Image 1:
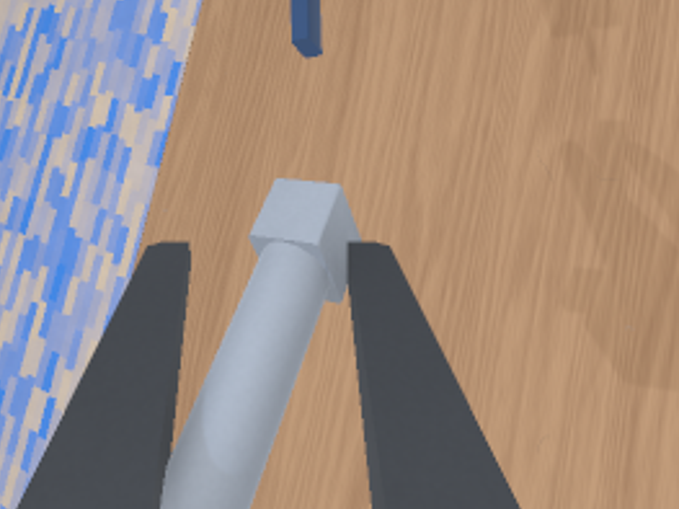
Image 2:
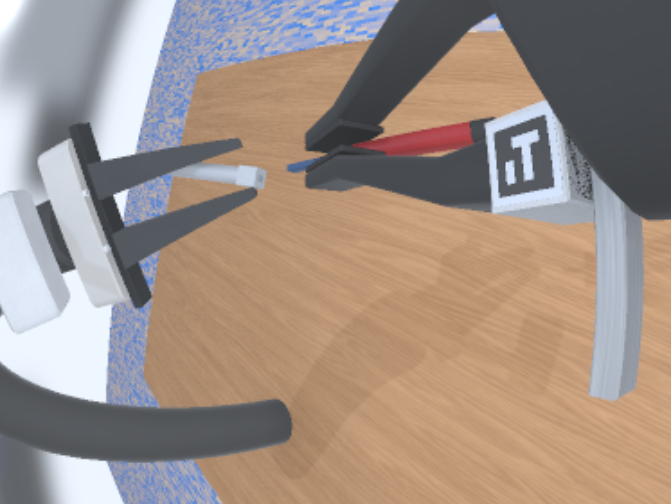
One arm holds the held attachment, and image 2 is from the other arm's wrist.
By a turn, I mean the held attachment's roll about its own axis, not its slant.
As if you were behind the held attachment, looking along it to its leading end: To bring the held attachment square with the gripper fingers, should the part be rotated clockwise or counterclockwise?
Clockwise

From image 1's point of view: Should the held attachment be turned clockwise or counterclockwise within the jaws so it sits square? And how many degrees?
Clockwise, 19 degrees

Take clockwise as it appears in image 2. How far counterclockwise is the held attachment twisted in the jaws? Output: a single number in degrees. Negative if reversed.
-19
